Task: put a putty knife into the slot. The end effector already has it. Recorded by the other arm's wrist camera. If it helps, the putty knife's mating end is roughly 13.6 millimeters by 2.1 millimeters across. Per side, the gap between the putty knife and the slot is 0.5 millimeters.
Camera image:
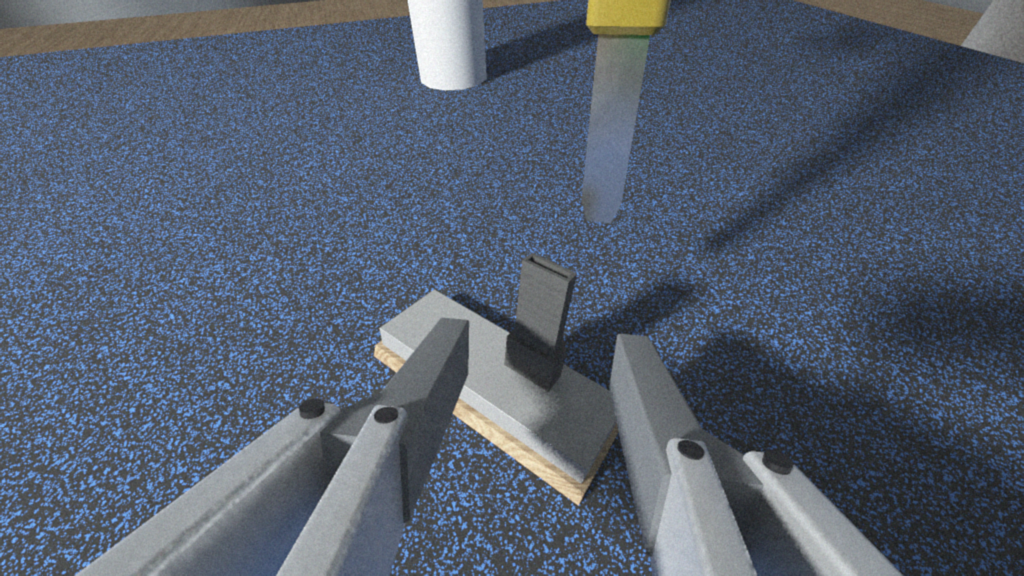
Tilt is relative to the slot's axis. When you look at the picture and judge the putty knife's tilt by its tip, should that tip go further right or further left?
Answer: The tip should go further left.

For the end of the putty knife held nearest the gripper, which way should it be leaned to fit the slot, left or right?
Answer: right

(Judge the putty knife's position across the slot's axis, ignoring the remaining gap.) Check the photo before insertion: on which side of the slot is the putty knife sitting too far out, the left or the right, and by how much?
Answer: The right, 13.0 mm

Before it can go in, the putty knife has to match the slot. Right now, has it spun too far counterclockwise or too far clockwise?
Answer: counterclockwise

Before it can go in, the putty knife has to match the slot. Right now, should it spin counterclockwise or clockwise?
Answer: clockwise

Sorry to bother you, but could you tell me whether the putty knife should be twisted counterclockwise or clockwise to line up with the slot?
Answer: Clockwise

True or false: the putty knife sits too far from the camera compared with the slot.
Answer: True

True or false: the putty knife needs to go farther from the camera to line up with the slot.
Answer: False

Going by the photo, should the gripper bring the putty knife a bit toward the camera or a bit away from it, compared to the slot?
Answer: A bit toward the camera, 28.3 mm.
